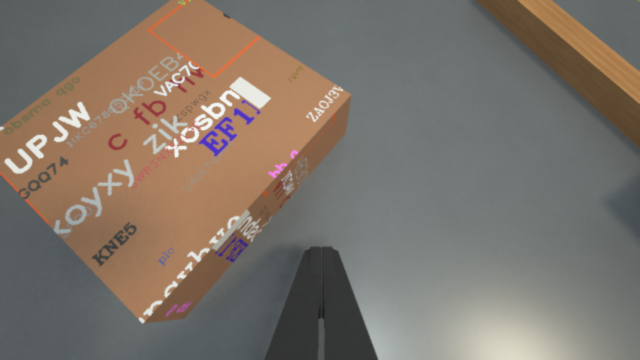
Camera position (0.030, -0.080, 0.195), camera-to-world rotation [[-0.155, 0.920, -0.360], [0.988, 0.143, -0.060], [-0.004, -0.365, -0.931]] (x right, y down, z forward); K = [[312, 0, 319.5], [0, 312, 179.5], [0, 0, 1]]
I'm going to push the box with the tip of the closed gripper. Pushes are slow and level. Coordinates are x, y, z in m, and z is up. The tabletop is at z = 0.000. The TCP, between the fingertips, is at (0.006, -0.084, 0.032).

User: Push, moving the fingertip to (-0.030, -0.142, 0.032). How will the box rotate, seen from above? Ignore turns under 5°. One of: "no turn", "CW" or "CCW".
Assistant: no turn
